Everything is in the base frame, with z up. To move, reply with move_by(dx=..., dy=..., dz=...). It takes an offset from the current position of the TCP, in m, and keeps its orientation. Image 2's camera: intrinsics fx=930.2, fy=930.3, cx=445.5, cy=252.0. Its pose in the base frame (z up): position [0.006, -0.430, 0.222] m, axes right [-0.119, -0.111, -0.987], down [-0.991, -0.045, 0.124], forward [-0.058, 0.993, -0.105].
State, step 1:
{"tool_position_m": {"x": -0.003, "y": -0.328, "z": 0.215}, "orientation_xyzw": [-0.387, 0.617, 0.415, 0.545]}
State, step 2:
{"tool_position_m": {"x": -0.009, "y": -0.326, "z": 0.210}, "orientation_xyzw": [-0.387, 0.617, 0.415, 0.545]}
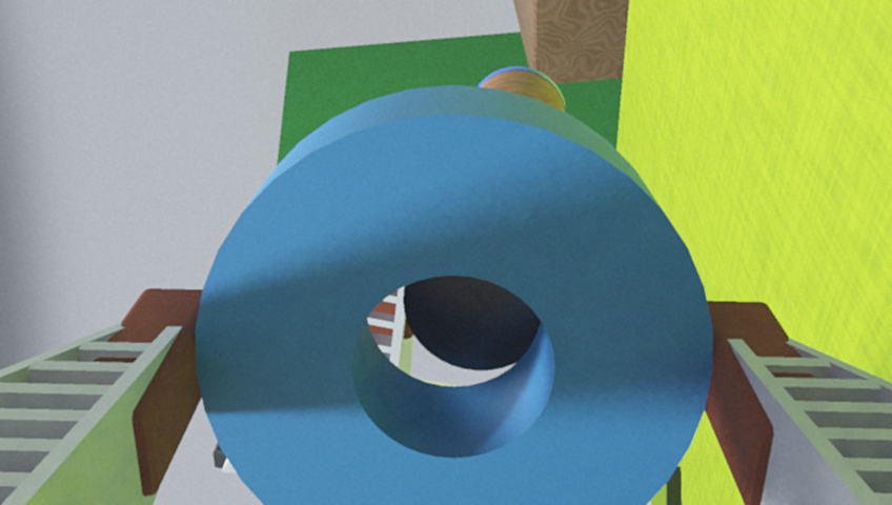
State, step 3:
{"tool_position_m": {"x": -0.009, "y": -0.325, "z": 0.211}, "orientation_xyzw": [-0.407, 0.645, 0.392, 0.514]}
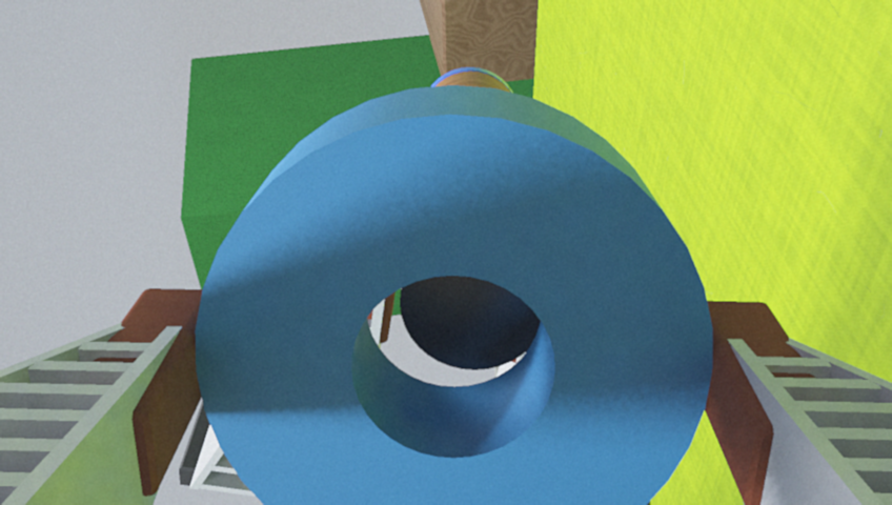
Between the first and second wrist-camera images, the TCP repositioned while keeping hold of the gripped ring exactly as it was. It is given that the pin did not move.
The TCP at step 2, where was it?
{"x": -0.009, "y": -0.326, "z": 0.210}

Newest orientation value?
[-0.407, 0.645, 0.392, 0.514]
